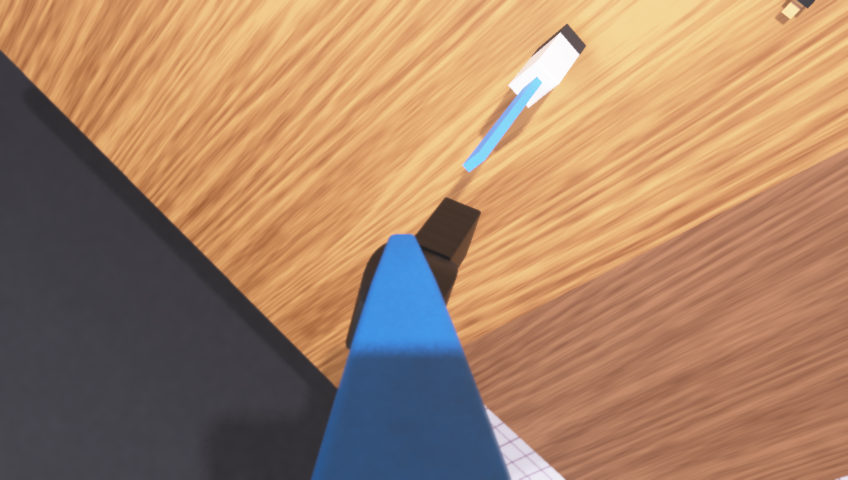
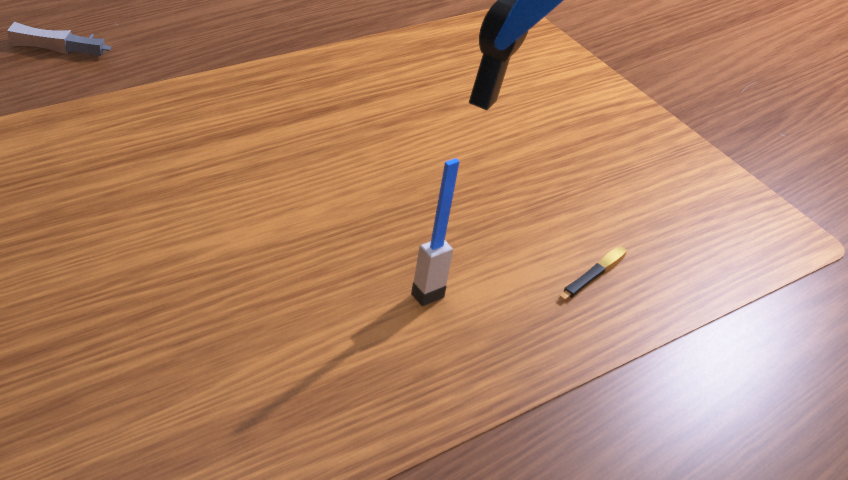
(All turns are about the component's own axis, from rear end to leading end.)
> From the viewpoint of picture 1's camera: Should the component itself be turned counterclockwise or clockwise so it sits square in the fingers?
Counterclockwise
